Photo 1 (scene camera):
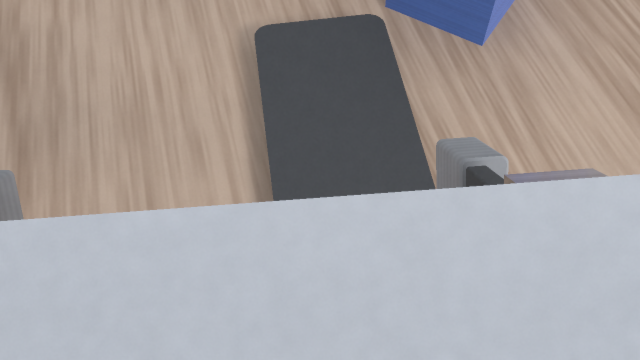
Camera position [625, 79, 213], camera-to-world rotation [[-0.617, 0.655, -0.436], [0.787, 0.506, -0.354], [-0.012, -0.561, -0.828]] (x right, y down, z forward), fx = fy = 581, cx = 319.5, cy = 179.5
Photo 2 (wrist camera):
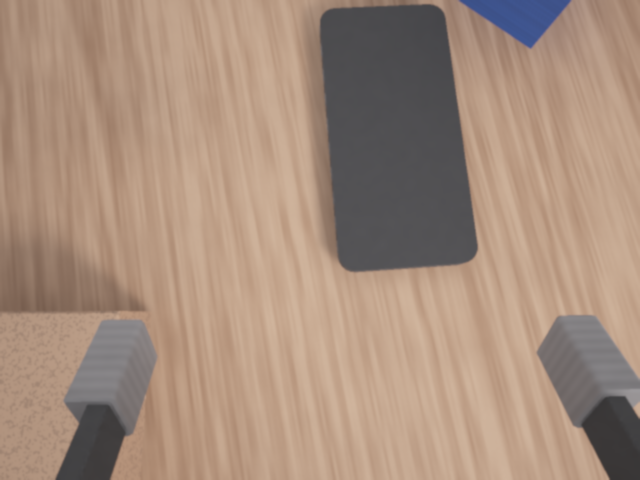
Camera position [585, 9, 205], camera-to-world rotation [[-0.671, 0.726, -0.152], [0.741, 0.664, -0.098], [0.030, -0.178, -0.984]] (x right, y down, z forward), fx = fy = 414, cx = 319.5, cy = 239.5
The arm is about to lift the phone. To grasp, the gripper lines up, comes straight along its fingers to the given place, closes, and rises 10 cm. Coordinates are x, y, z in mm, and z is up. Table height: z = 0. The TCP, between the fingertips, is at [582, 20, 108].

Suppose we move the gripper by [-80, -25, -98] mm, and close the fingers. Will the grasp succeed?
Yes

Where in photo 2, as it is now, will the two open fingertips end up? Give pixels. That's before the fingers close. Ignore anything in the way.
[308, 169] and [489, 169]

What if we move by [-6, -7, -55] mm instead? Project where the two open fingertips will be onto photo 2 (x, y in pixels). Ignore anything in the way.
[207, 303] and [455, 301]

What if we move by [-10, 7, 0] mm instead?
[205, 327] and [593, 323]

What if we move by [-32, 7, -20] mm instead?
[278, 264] and [589, 262]

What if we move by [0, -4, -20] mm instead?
[167, 323] and [492, 320]

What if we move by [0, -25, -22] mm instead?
[119, 274] and [434, 272]

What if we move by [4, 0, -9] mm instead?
[154, 348] and [514, 344]

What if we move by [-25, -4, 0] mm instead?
[218, 244] and [592, 243]
